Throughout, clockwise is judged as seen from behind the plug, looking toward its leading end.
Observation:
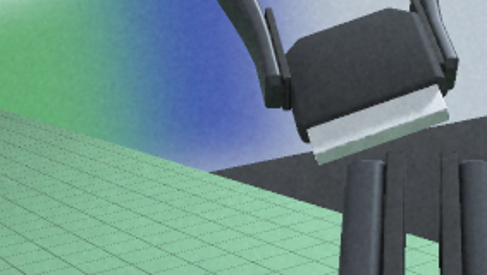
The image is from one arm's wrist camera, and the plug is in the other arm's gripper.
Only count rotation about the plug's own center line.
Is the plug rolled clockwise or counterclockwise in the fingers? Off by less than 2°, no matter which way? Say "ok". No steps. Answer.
clockwise
